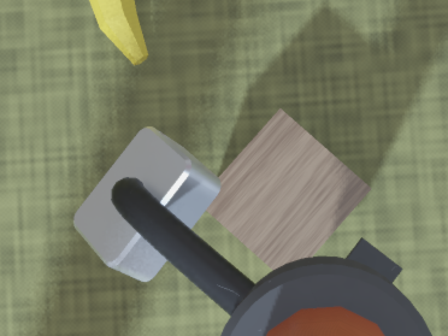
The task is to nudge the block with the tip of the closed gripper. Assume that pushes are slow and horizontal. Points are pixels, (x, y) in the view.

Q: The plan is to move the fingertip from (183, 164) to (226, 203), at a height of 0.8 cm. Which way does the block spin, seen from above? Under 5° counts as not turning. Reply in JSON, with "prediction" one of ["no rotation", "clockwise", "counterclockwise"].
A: {"prediction": "counterclockwise"}
